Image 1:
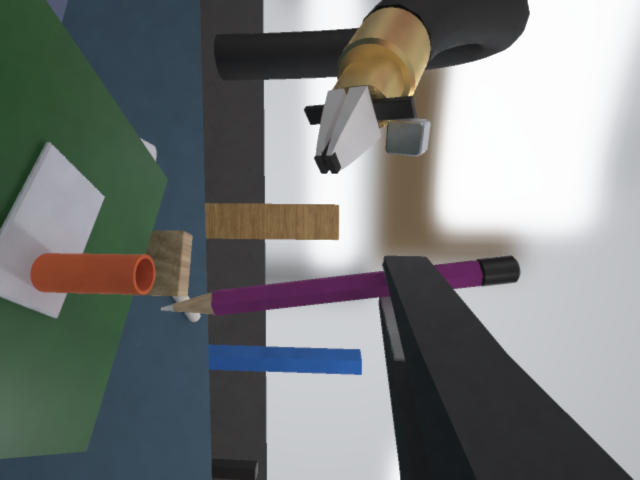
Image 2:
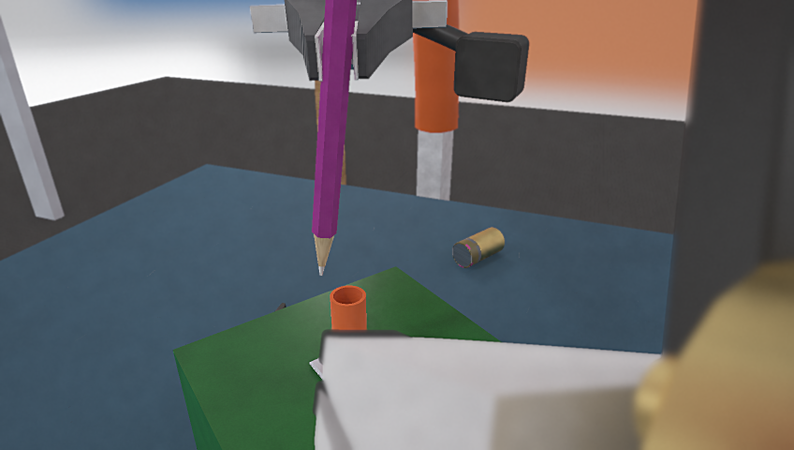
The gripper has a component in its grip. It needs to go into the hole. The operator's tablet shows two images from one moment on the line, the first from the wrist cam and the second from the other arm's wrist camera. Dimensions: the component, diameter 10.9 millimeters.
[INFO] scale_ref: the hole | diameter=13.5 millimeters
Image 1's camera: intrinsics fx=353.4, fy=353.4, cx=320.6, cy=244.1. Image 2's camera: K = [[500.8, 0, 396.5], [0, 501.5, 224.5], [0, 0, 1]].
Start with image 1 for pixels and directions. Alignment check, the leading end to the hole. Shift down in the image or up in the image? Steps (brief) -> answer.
Leading end at x=161, y=309, hole at x=144, y=274
Gap along the axis ≈ 7.1 mm
Pushed straight in, it lands at x=144, y=308
Its miss has a component of 34.2 px down in the image
Scale that way ≈ 2.46 px/mm
Offset = 34.2 / 2.46 = 13.9 mm
=> Up

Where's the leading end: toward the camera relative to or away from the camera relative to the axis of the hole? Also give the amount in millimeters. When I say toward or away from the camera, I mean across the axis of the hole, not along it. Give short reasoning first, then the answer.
Image 1: leading end at x=161, y=309, hole at x=144, y=274
Image 2: leading end at x=321, y=275, hole at x=347, y=295
Let g be the gap along the axis, d the offset away from image 1's camera, and s the offset downward in image 1
s ≈ 13.9 mm
In image 1 it looks 6.9 mm out along the axis: 0.87 g + 0.49 d - 0.02 s = 6.9
In image 2 it looks 10.0 mm out along the axis: 0.83 g - 0.43 d + 0.37 s = 10.0
Solving: g = 7.0 mm, d = 2.2 mm
=> 2.2 mm away

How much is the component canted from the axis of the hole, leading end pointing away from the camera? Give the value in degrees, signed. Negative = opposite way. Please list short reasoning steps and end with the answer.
If it were straight, the component would be seen about 63° from end-on
It's seen about 61° from end-on
Its tail end leans 63 - 61 = 2° toward the camera, so its leading end points away from the camera
=> 2
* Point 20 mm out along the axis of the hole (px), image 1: x=192, y=275
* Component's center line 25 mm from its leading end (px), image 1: x=220, y=302
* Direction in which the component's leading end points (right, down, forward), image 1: [-0.99, 0.12, 0.06]
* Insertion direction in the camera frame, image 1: [-1.00, -0.01, 0.06]
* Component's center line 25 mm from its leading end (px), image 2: x=324, y=228
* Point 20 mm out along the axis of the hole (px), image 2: x=346, y=257
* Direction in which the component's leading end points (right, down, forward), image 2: [-0.13, 0.86, 0.49]
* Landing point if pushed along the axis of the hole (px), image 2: x=322, y=287

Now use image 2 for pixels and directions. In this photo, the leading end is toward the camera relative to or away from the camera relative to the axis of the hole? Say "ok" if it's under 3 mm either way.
Away

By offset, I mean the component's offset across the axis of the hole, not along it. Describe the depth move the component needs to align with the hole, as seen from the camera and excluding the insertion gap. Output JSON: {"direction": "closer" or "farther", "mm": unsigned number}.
{"direction": "closer", "mm": 7.8}

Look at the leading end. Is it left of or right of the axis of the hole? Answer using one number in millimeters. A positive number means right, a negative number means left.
-11.7

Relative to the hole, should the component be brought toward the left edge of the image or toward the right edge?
It should be brought toward the right edge.
